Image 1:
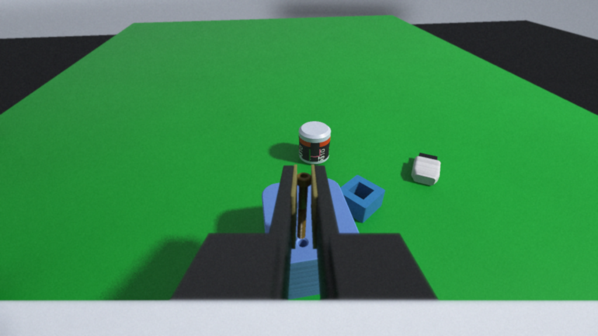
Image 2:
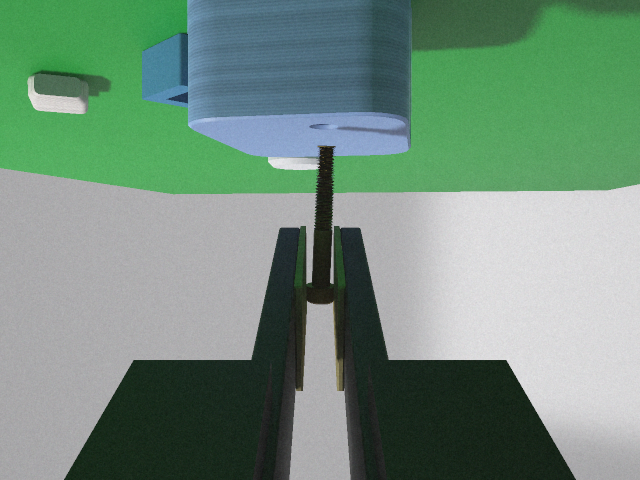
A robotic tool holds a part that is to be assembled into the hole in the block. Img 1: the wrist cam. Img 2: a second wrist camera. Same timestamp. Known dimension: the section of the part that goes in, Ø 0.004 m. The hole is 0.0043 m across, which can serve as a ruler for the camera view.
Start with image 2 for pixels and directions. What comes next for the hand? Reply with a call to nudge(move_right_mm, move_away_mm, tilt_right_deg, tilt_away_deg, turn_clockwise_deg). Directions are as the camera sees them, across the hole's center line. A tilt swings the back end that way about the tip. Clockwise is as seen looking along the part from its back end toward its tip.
nudge(-0.6, -0.7, 2, -9, 0)

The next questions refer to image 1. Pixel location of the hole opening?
[302, 242]

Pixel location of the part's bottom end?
[301, 236]

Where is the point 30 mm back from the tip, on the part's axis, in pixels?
[303, 181]

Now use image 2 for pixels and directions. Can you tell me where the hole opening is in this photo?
[323, 126]

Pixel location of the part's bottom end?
[326, 145]

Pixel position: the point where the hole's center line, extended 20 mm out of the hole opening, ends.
[323, 225]

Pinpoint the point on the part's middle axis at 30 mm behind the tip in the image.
[320, 288]

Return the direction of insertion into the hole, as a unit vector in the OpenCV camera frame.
[0.00, -1.00, -0.02]

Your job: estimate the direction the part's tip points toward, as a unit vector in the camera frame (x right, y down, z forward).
[0.04, -0.98, -0.17]

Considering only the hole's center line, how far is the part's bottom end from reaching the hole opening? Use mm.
3.7 mm

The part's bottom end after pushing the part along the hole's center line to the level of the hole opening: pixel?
[326, 127]

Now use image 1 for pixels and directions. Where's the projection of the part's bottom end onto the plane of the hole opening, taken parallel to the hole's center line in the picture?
[301, 241]
